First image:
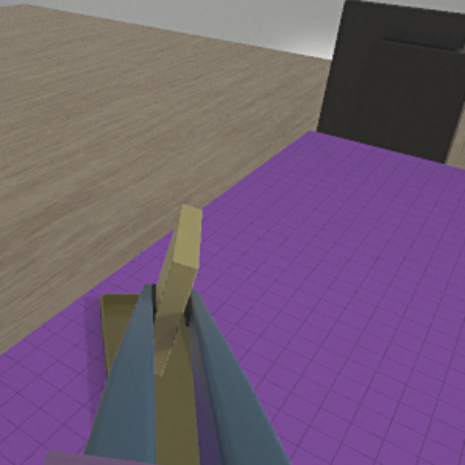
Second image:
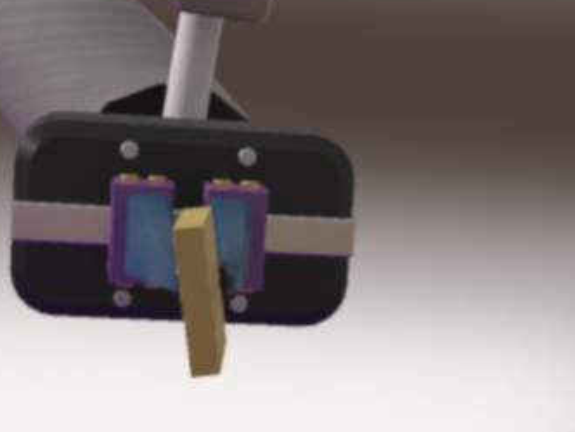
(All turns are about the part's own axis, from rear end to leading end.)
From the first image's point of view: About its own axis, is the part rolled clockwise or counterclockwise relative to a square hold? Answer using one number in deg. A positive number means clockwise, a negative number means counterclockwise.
10
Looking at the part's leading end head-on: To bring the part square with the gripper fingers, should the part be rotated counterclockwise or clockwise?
Clockwise
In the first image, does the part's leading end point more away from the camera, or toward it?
Away
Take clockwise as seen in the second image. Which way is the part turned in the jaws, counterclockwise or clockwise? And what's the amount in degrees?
10° counterclockwise
